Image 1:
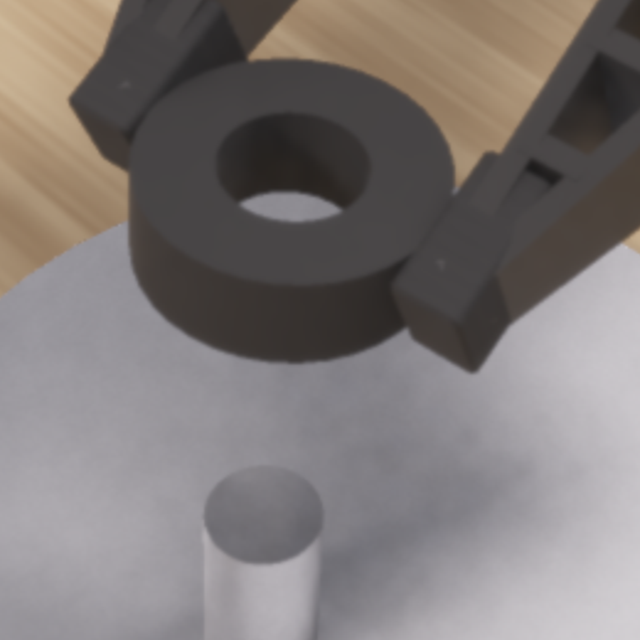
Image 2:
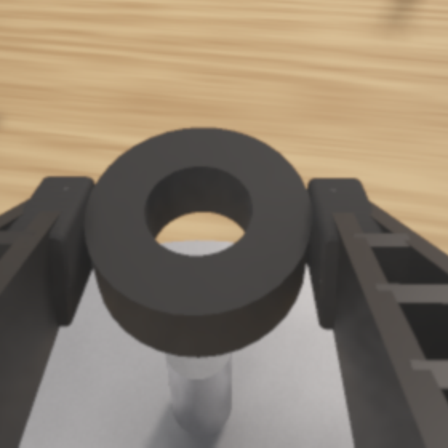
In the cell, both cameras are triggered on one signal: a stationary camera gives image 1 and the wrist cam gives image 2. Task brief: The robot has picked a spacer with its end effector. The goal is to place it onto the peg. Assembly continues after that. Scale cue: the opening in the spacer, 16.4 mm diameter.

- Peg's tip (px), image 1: (263, 514)
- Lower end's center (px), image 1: (287, 245)
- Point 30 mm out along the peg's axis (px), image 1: (267, 354)
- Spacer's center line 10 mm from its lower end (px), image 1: (292, 180)
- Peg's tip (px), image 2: (198, 345)
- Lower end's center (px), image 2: (201, 253)
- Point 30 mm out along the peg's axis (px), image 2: (192, 259)
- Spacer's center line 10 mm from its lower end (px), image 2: (199, 216)
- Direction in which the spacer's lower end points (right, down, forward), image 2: [0.01, 0.77, 0.64]
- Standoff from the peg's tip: 40.7 mm
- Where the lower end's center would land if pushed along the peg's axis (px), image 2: (208, 375)
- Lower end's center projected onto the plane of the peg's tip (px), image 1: (281, 469)
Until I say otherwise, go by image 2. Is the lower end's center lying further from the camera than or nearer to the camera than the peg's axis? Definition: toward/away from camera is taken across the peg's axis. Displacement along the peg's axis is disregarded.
Nearer
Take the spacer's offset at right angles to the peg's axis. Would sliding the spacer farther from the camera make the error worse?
No
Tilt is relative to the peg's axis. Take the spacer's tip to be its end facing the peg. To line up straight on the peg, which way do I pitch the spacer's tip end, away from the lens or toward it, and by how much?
Toward the lens, 3°
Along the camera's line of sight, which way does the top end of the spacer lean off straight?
Toward the camera
